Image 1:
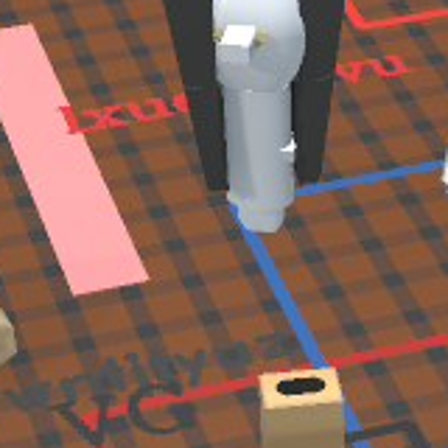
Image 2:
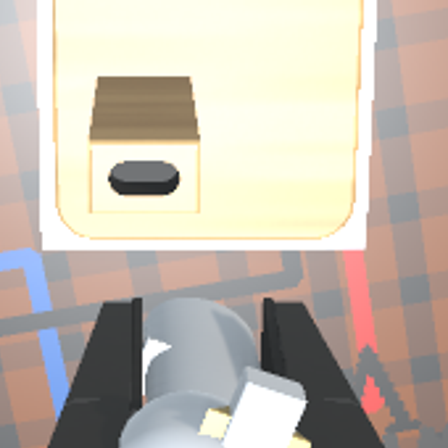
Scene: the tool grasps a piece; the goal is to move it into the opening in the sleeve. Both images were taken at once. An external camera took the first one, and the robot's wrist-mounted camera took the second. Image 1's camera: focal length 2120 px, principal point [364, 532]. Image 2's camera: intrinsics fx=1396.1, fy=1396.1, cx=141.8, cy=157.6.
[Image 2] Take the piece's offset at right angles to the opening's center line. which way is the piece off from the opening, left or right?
right

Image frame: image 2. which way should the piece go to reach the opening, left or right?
left

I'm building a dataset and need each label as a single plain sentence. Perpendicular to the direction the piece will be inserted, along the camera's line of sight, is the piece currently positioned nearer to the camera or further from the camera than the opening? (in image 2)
It is positioned further from the camera.

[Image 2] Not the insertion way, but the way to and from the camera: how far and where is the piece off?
5.1 mm too far from the camera

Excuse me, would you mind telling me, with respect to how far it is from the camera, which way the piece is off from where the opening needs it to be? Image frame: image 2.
Too far from the camera

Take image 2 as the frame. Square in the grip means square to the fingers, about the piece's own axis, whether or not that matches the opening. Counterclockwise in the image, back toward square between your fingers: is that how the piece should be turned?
Yes

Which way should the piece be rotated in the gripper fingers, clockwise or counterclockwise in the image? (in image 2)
Counterclockwise

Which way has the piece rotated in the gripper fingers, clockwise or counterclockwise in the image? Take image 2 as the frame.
Clockwise

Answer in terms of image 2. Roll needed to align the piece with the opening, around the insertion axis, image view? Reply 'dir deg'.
ccw 20
